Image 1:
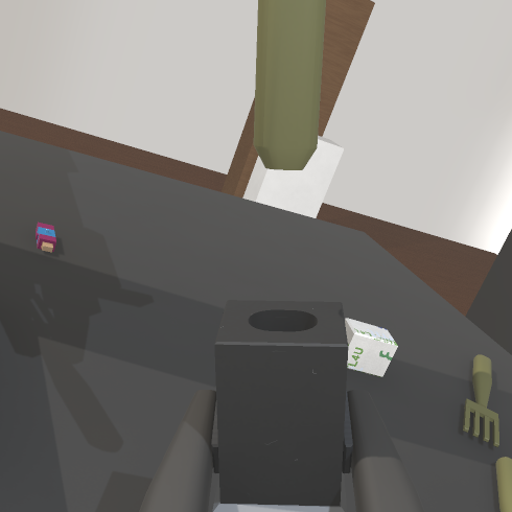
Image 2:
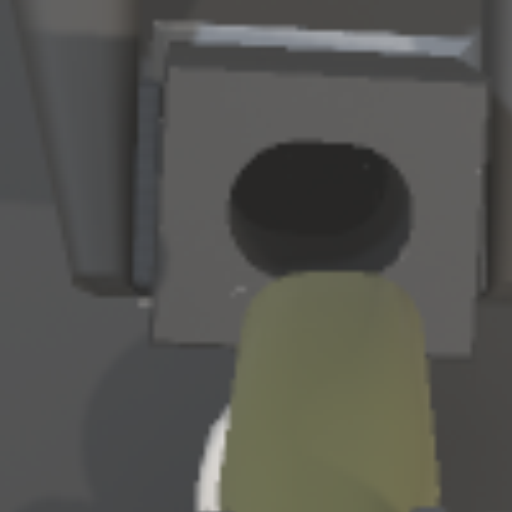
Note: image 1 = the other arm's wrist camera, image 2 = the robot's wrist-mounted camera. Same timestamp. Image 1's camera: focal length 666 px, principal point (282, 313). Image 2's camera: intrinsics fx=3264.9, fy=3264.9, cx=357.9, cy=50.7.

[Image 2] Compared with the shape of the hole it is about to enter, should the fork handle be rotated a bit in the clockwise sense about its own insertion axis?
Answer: Yes
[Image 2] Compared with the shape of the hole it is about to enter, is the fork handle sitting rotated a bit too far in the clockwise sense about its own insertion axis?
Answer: No
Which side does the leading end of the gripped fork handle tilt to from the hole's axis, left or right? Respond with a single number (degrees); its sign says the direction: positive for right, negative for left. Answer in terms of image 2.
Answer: 2
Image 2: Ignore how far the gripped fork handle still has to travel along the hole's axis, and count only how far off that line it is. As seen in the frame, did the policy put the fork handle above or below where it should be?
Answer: Below
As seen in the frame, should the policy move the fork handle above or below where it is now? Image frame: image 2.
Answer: Above
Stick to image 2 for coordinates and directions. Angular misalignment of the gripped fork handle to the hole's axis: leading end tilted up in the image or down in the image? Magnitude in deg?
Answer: Up, 5°
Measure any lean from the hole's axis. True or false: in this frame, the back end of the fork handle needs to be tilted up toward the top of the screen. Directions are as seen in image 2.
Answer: True
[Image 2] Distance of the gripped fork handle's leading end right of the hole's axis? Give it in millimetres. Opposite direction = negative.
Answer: 0
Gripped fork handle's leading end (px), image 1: (284, 168)
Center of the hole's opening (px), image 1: (282, 320)
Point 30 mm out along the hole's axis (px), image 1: (284, 164)
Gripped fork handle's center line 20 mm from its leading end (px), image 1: (289, 52)
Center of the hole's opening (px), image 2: (320, 212)
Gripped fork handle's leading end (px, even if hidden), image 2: (332, 323)
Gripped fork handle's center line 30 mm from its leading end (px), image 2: (329, 442)
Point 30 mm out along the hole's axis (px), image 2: (335, 256)
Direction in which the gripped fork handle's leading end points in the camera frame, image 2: [0.00, -0.14, 0.99]
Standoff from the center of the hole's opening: 28 mm
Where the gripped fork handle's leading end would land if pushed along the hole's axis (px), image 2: (318, 273)
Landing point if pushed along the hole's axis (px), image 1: (283, 311)
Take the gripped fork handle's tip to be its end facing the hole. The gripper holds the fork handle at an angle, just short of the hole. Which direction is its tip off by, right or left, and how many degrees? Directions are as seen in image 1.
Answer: Left, 2 degrees
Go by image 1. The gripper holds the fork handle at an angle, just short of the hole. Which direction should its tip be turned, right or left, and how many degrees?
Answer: Right, 2 degrees
